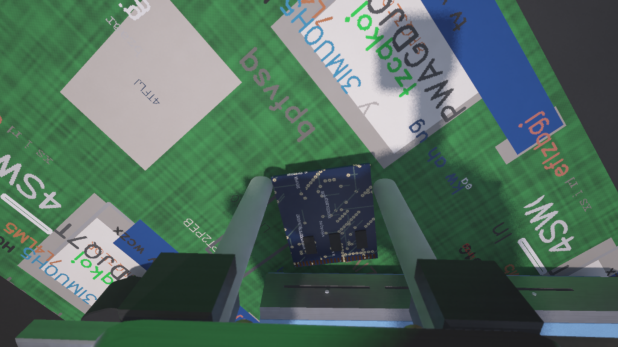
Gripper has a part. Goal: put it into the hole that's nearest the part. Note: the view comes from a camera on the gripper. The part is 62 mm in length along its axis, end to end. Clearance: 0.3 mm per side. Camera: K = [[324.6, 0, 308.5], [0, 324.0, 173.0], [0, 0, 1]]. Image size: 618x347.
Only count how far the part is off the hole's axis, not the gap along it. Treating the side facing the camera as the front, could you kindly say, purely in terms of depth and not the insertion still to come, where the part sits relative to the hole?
Behind it
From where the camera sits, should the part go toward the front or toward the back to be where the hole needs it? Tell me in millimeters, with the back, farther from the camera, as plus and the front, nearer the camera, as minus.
-8.6 mm
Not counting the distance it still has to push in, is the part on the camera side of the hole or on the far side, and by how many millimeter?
On the far side, 8.6 mm.
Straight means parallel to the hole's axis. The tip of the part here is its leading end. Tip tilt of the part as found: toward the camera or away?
As found, the tip is tilted 10° away from the camera.
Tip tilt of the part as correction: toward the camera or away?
As correction, the tip should be tilted 10° toward the camera.
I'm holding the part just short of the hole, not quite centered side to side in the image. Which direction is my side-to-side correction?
Leftward.
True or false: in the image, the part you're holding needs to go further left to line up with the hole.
True
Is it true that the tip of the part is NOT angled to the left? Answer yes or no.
yes
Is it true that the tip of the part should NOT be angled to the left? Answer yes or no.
no
